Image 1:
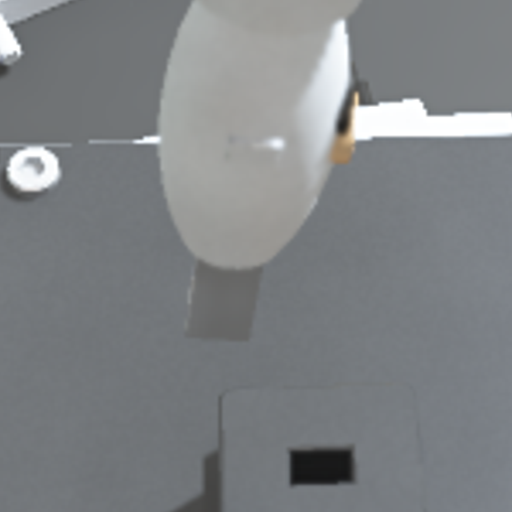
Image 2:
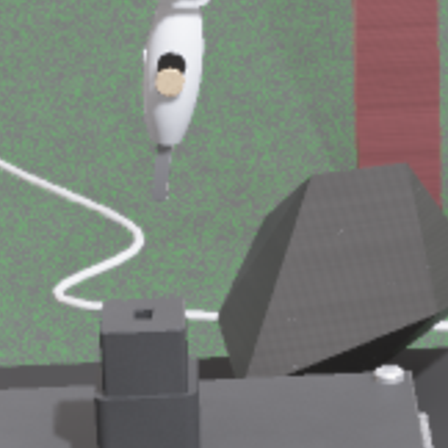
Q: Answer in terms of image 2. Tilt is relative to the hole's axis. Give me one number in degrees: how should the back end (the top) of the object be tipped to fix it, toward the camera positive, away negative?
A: -6°

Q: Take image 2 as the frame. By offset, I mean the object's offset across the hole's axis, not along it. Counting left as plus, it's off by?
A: -5.2 mm

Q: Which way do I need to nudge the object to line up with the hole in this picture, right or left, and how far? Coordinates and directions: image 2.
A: Left, 5.2 mm

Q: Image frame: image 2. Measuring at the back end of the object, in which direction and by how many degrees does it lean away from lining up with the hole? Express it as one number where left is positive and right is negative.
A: -8°

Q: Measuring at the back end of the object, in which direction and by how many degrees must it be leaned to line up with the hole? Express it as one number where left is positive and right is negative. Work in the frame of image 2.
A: +8°

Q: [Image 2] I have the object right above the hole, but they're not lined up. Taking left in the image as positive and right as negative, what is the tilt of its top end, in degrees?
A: -8°

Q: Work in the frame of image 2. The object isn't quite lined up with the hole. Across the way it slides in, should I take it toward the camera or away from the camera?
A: toward
